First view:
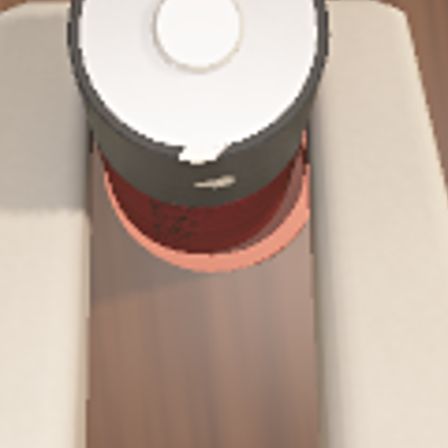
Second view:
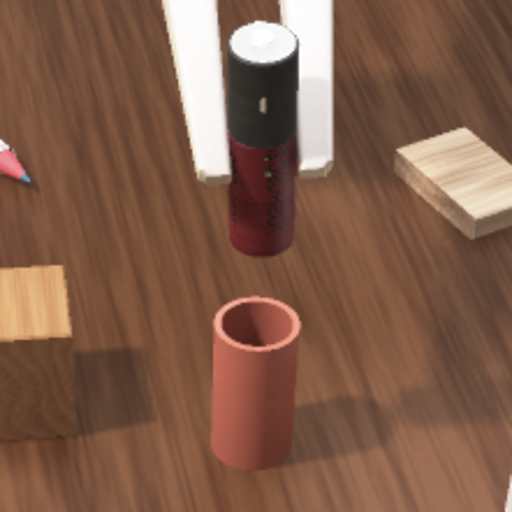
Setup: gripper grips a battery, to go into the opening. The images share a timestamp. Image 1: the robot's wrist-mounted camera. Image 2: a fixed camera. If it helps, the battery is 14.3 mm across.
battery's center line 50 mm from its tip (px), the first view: [198, 30]
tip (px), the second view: [261, 236]
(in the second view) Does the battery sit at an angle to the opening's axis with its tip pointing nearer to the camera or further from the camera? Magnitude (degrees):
further, 6 deg
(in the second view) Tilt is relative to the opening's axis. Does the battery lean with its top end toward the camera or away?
toward
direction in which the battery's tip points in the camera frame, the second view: [0.02, 0.62, 0.78]
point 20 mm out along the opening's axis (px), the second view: [260, 250]
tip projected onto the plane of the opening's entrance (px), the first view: [210, 174]
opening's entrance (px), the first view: [213, 161]
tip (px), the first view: [199, 163]
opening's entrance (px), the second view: [257, 323]
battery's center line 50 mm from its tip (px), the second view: [263, 42]
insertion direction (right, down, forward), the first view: [0.07, 0.07, 1.00]
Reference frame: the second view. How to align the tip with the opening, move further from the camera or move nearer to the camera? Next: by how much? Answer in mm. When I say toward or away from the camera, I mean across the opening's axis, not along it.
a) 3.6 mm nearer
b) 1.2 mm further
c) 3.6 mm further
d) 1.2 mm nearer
d
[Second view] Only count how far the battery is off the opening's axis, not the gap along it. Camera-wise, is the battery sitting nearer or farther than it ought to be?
farther
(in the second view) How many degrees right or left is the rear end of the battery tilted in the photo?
2° left.
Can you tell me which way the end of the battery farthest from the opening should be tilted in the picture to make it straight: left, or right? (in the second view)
Right
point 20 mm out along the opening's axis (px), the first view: [203, 150]
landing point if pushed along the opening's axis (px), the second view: [257, 320]
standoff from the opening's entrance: 22.9 mm
